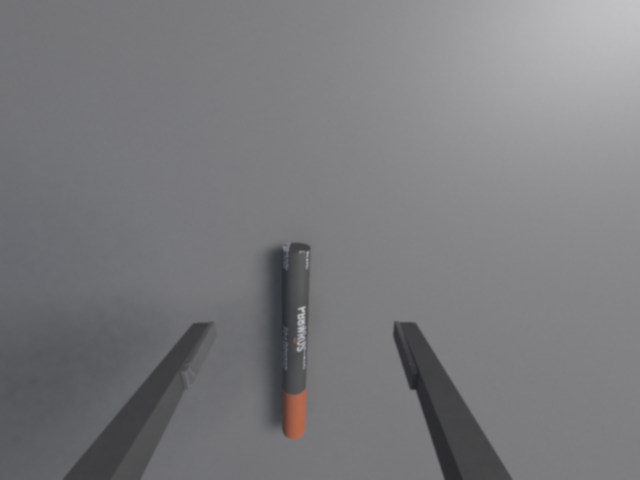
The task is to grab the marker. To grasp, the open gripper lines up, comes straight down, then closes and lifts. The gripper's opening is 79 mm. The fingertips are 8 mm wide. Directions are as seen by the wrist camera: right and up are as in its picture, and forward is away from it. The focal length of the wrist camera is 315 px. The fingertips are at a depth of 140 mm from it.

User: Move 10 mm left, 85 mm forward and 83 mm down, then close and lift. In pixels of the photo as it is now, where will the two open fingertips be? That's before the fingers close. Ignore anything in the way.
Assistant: [241, 411] and [351, 411]

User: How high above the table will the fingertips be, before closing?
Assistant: 5 mm

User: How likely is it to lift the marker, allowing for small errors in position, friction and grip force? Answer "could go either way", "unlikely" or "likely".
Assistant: likely
